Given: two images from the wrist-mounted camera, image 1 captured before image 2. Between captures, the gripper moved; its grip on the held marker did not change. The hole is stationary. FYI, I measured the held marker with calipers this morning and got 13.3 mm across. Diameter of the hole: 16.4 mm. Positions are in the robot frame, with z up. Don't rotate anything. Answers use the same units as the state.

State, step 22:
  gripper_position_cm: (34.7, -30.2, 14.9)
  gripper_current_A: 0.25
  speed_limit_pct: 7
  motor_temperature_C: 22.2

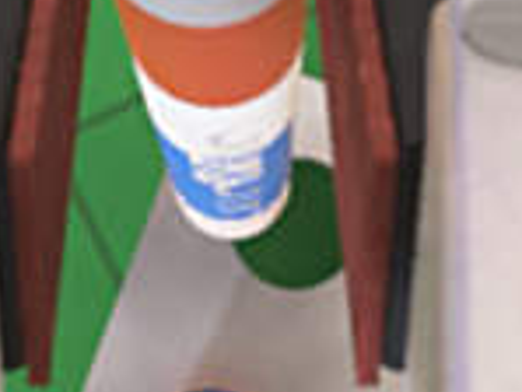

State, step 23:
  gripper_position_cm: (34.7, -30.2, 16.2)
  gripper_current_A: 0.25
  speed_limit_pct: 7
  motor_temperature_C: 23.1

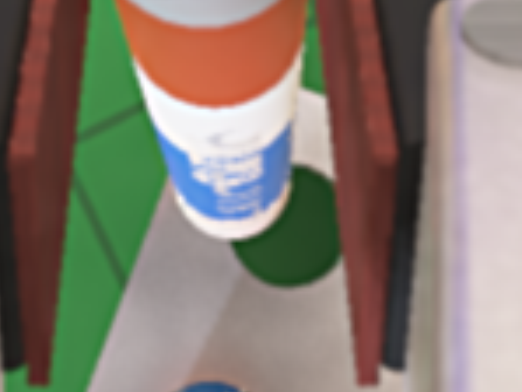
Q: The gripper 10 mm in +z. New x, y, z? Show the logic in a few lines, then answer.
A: Now at (34.7, -30.2, 16.2)
Move by (0.0, 0.0, 1.0)
x: 34.7 + 0.0 = 34.7
y: -30.2 + 0.0 = -30.2
z: 16.2 + 1.0 = 17.2
Answer: (34.7, -30.2, 17.2)
